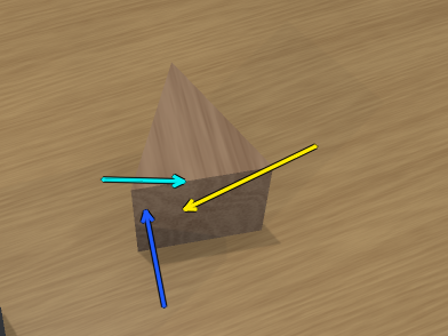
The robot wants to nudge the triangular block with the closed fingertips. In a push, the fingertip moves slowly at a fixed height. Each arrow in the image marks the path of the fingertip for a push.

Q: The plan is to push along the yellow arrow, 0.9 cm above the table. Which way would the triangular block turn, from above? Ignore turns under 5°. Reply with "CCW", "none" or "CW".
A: CW
